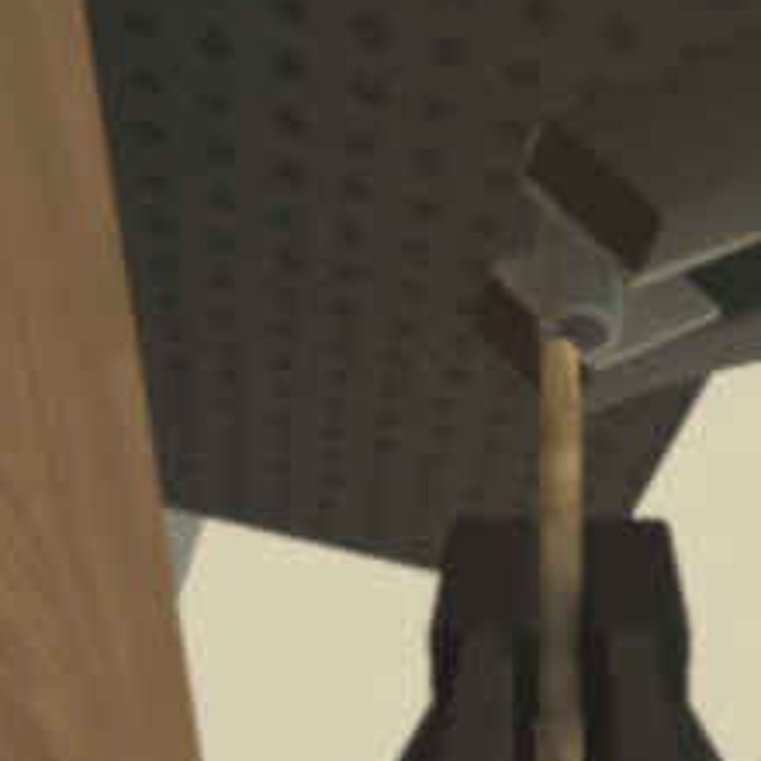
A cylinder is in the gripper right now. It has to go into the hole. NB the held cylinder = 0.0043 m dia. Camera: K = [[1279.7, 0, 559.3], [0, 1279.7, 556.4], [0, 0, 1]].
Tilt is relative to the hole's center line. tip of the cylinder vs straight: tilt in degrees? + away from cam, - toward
-11°
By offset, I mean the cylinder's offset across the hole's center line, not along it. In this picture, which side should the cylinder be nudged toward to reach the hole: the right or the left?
It should be nudged toward the right.
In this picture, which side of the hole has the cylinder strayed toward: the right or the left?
It has strayed toward the left.
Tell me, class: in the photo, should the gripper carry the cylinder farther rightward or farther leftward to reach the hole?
It should carry it farther rightward.
